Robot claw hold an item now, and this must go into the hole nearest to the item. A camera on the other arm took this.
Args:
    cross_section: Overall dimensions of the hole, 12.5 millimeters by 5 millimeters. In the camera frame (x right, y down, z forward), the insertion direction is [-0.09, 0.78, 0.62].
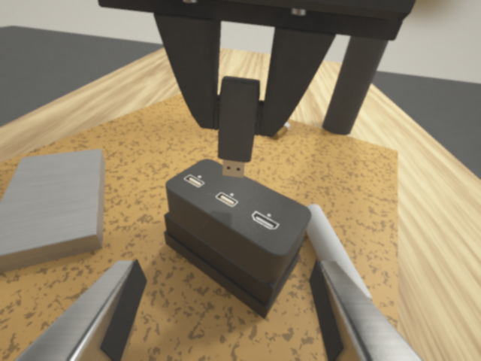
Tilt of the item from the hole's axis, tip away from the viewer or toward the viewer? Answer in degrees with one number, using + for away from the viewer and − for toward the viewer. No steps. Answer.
0
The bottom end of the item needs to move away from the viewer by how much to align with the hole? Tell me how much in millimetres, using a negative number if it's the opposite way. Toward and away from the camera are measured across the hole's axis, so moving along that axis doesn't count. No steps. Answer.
+1.2
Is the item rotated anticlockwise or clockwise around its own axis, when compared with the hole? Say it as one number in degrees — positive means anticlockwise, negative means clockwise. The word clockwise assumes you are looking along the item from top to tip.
+29
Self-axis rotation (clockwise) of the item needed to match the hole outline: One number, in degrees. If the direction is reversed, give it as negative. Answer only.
+29
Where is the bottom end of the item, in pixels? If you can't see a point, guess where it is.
(233, 174)
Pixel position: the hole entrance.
(226, 199)
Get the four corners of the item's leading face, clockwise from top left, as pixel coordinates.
(223, 170), (244, 173), (243, 178), (222, 175)
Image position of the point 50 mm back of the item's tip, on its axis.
(241, 82)
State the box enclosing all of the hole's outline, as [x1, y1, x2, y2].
[216, 192, 237, 206]
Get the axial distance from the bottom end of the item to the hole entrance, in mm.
20.8 mm
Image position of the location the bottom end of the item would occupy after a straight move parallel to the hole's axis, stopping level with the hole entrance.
(230, 201)
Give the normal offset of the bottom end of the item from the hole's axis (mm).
2.9 mm
